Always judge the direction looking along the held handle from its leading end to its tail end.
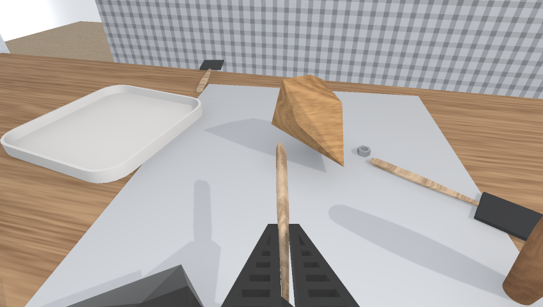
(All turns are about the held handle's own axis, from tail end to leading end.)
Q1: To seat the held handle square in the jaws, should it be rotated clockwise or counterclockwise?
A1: counterclockwise
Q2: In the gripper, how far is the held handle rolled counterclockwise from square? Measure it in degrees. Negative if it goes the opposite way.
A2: -20.4
